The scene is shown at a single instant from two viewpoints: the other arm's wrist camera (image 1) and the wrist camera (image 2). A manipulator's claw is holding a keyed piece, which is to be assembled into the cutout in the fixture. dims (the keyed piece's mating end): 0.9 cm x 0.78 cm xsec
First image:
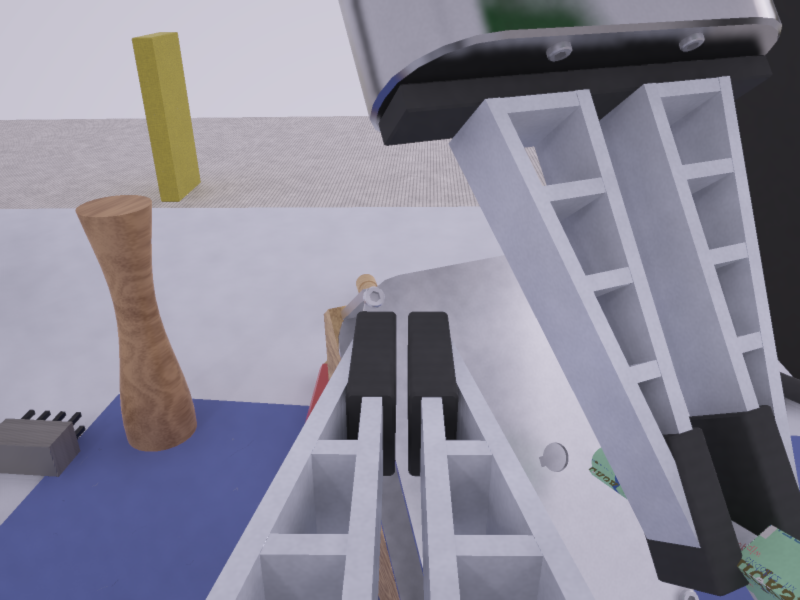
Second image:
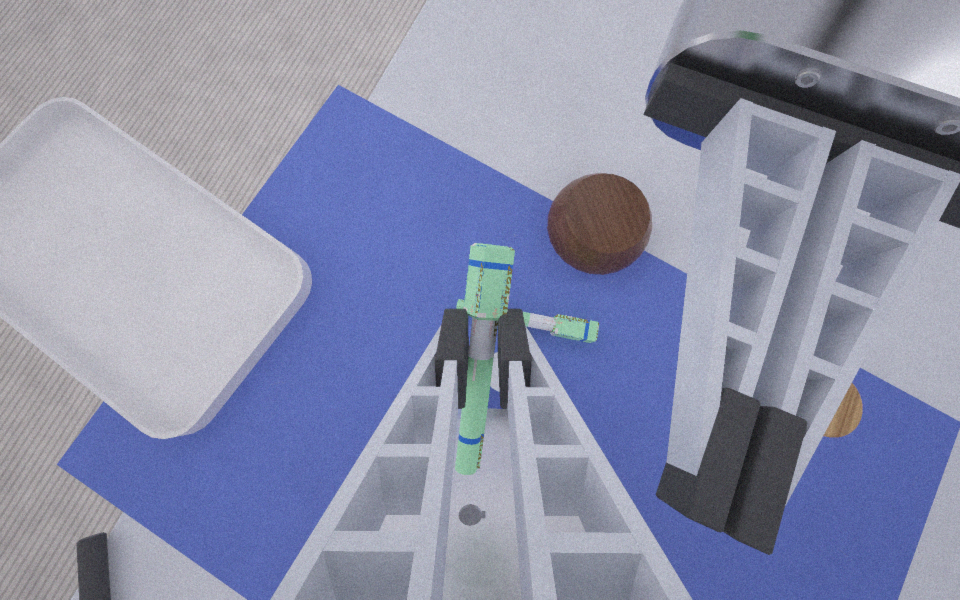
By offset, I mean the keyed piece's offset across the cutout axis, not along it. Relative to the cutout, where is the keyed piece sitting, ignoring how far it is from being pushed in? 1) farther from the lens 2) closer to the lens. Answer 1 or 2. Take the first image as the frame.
1

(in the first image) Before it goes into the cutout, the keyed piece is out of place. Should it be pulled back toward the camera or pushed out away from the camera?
Pulled back

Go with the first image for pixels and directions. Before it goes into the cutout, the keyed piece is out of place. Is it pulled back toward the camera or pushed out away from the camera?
Pushed out

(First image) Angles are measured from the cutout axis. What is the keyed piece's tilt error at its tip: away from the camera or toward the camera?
The tip is off by 2° away from the camera.

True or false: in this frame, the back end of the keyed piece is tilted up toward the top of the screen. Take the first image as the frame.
False

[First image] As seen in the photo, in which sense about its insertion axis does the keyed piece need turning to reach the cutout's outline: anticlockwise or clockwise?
clockwise

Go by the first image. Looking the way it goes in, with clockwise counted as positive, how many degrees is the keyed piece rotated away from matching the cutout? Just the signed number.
-26

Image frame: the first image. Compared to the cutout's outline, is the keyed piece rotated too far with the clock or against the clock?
against

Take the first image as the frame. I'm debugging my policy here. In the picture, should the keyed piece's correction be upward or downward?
Upward

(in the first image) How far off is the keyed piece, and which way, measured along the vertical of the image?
1.1 mm toward the bottom

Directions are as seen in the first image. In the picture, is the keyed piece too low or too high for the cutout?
It's too low in the picture.
